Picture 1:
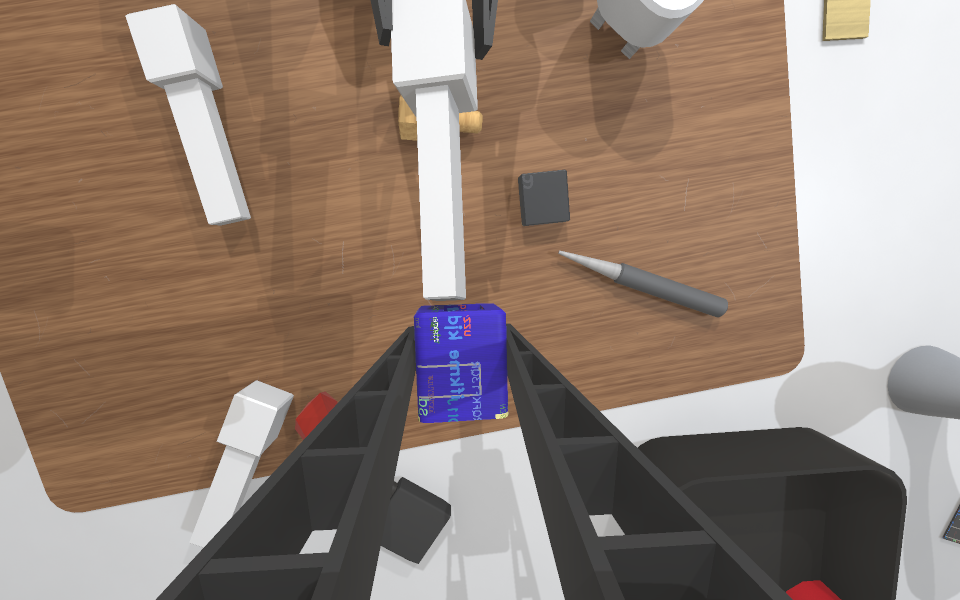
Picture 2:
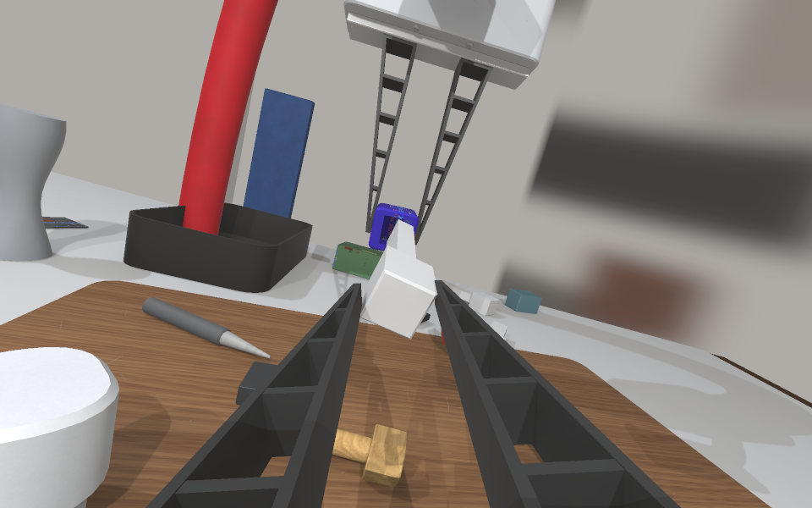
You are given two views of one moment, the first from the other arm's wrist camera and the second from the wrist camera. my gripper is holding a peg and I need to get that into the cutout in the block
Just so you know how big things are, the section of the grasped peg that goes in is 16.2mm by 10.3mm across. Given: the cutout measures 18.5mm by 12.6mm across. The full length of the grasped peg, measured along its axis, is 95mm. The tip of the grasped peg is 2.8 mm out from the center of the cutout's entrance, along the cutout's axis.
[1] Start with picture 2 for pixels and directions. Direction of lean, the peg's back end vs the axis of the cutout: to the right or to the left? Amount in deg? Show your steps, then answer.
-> Leading end at (400,233)
50 mm back along its center line: (399,263)
If it were straight, that would be at (401,251)
The difference has a component of 2.7 px to the left
At about 2.02 px/mm, that's 2.7 / 2.02 = 1.3 mm
Its back end leans asin(1.3 / 50) = 1° that way, so its leading end points to the right
=> left, 1°
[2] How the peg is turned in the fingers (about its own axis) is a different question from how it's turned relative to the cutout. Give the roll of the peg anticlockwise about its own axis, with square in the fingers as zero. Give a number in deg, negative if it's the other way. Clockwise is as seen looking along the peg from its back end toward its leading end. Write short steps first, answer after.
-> Across its leading end, its midline runs from (393,230) to (406,236)
Square in the fingers, that would run from (392,234) to (407,233)
So it's rolled about 28° clockwise
=> -28
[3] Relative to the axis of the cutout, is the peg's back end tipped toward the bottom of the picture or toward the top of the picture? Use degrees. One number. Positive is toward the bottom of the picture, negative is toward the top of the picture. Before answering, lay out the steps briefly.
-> Leading end at (400,233)
50 mm back along its center line: (399,263)
If it were straight, that would be at (401,251)
The difference has a component of 11.6 px toward the bottom of the picture
At about 1.96 px/mm, that's 11.6 / 1.96 = 5.9 mm
Its back end leans asin(5.9 / 50) = 7° that way, so its leading end points toward the top of the picture
=> 7
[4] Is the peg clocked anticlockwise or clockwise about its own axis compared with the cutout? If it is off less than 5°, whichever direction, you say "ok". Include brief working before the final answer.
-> Across its leading end, its midline runs from (393,230) to (406,236)
Matched to the cutout, that would run from (393,232) to (407,235)
So it's rolled about 14° clockwise
=> clockwise
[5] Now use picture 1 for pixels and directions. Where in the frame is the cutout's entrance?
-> (463,307)
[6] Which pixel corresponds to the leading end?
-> (445,299)
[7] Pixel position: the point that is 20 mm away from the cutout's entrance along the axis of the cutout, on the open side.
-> (461,246)
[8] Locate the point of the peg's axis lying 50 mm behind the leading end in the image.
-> (440,148)
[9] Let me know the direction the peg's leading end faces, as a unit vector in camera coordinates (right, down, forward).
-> [0.04, 1.00, -0.03]
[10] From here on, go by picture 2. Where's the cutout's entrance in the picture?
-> (391,231)
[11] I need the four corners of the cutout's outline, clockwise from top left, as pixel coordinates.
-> (384,215), (404,219), (397,247), (378,243)
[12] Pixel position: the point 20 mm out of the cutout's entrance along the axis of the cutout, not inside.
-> (391,237)
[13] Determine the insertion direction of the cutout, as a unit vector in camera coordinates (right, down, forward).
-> [-0.04, -0.25, 0.97]
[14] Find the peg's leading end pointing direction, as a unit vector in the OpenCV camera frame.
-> [-0.01, -0.36, 0.93]
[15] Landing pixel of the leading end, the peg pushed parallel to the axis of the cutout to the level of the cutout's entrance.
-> (400,233)
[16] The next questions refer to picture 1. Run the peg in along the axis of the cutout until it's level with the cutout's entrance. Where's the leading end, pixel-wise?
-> (446,308)
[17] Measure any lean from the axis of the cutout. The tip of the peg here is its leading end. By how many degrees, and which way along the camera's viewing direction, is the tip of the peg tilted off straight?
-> 7° toward the camera
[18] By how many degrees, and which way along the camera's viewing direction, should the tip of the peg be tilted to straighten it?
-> 7° away from the camera
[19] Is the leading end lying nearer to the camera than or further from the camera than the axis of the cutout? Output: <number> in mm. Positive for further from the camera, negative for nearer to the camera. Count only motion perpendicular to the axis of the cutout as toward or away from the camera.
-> -0.4
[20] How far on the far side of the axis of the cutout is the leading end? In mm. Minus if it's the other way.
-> -0.4
